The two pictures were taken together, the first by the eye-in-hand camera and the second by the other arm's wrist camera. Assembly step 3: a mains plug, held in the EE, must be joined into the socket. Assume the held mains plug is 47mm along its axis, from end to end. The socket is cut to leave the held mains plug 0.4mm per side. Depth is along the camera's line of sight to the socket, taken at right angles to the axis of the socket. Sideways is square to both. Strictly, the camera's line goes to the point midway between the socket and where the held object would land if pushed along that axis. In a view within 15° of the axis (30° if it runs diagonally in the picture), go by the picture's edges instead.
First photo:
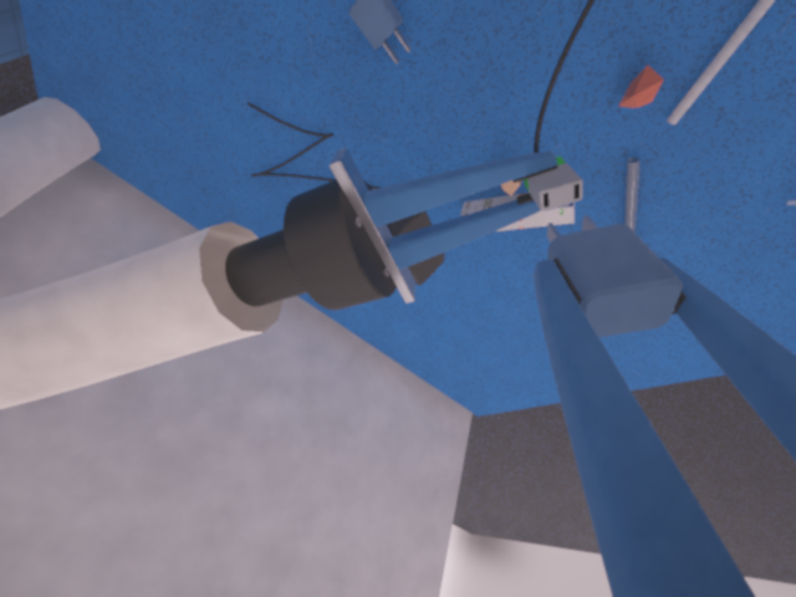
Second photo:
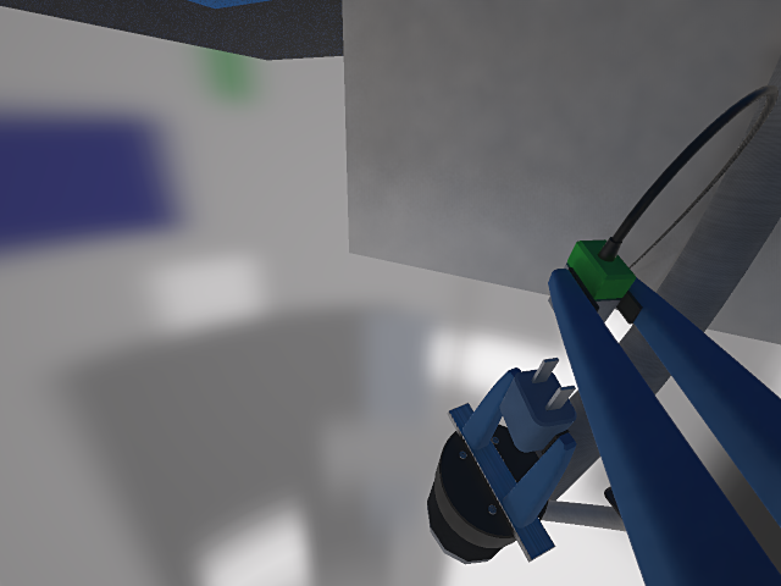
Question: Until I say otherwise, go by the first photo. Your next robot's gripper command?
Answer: Roll the mains plug 5° counterclockwise, as seen from its back end. Shift the mains plug 4.8 mm right and 5.4 mm farther from the camera. Then slide it straight in.
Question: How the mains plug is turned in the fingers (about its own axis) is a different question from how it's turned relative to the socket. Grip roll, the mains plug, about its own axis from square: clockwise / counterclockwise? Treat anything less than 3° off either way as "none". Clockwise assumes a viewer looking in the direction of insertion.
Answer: counterclockwise
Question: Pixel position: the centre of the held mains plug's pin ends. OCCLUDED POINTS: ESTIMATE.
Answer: (566, 225)
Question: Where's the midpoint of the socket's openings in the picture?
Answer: (561, 196)
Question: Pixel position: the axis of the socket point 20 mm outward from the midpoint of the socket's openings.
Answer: (579, 219)
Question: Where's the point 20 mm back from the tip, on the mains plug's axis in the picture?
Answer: (588, 256)
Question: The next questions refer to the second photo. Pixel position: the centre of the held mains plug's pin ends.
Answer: (559, 372)
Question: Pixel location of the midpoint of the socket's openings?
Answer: (570, 317)
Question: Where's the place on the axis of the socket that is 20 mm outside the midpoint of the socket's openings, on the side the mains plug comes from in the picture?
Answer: (551, 350)
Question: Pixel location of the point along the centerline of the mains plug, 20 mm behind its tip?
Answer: (543, 397)
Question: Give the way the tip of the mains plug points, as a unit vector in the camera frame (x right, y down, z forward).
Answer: [0.01, -0.70, -0.72]
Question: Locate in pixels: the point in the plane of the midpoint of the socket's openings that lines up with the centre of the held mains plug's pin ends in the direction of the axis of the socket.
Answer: (586, 332)
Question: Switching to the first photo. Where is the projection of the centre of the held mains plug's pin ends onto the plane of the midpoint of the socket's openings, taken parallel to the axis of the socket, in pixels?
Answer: (545, 195)
